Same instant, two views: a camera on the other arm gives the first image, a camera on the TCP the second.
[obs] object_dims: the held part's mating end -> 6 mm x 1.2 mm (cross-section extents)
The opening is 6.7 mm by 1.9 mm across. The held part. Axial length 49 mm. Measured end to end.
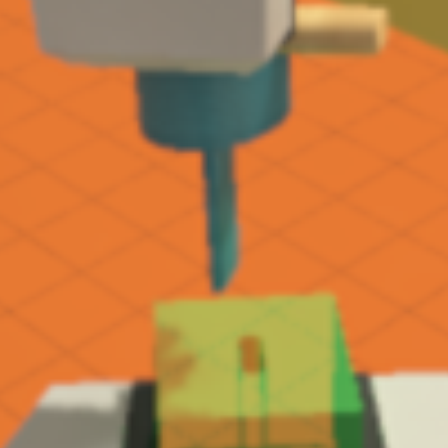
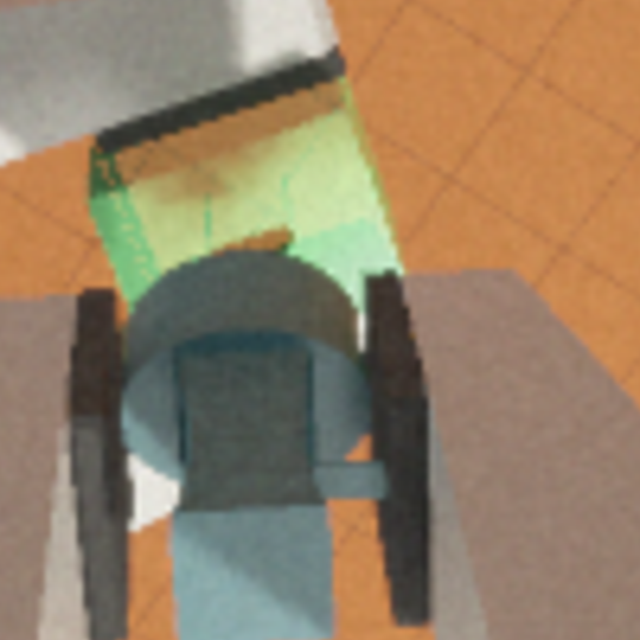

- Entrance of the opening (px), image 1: (251,353)
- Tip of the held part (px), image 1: (225,277)
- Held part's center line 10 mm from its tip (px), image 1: (218,153)
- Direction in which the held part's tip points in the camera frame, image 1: [0.07, 0.83, 0.56]
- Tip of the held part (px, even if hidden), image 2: (239,262)
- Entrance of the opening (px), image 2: (250,249)
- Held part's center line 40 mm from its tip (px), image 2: (249,502)
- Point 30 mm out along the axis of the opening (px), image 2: (263,421)
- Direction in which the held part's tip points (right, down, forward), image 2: [-0.02, -0.43, 0.90]
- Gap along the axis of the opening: 7 mm
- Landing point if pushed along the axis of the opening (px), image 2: (237,228)
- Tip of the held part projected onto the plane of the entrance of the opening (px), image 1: (227,356)
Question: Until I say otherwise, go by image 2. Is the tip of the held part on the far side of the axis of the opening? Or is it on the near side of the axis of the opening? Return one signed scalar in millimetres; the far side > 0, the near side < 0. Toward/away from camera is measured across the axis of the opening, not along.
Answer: -2
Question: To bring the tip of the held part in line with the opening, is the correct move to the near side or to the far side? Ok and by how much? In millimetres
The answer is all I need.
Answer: Far side, 2 mm
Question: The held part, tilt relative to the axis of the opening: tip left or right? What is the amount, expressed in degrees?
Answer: Right, 0.3 degrees
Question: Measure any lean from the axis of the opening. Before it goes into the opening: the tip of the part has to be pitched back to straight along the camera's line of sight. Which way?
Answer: Toward the lens
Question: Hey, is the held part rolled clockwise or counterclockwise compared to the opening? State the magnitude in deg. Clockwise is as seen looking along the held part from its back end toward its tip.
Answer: Clockwise, 16.4 degrees
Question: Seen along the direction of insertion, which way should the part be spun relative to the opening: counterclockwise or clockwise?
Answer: It should be spun counterclockwise.
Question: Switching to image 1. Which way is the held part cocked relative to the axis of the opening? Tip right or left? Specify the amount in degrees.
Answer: Right, 1.8 degrees
